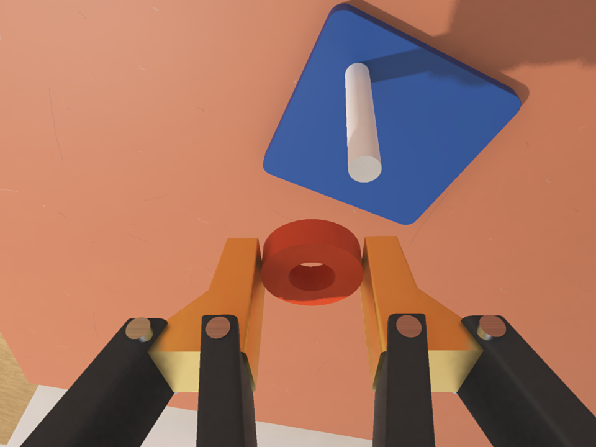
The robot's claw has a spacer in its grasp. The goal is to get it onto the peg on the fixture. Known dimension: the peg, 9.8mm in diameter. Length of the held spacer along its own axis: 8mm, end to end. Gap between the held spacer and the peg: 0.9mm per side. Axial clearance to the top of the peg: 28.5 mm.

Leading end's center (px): [311, 252]
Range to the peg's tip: 12.0 cm
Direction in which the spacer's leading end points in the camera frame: [0.01, -0.72, 0.70]
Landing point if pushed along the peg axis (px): [315, 182]
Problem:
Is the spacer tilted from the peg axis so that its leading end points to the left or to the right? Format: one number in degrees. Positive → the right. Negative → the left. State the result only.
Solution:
-3
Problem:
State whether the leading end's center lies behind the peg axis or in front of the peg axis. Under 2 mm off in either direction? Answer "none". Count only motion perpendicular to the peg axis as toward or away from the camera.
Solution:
Behind
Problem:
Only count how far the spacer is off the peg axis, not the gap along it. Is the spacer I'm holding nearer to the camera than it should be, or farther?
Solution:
It's farther than it should be.
